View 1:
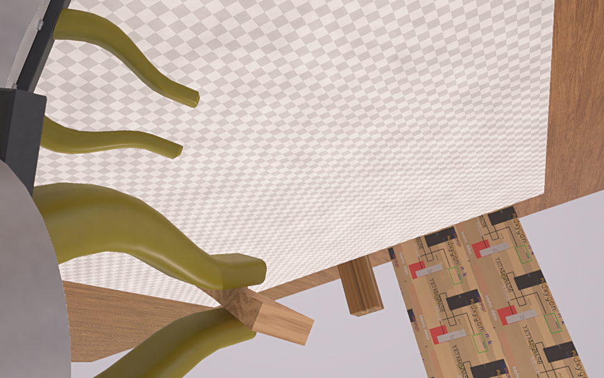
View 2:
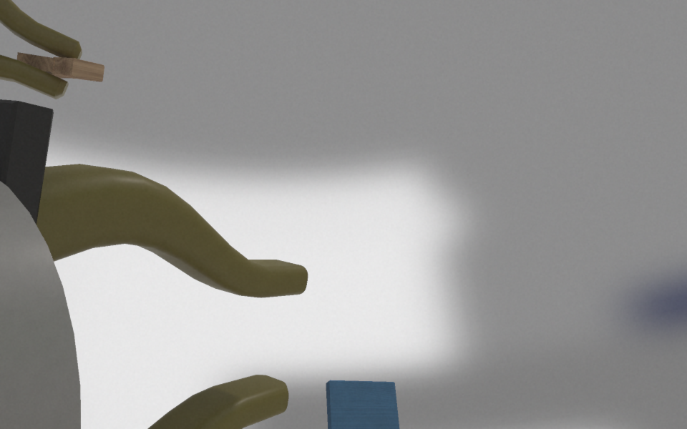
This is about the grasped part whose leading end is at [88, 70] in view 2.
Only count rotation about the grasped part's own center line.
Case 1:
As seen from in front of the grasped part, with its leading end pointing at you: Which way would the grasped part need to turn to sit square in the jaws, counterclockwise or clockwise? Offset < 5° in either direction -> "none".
clockwise
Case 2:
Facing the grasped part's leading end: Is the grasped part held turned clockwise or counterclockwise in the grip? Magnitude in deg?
16° counterclockwise
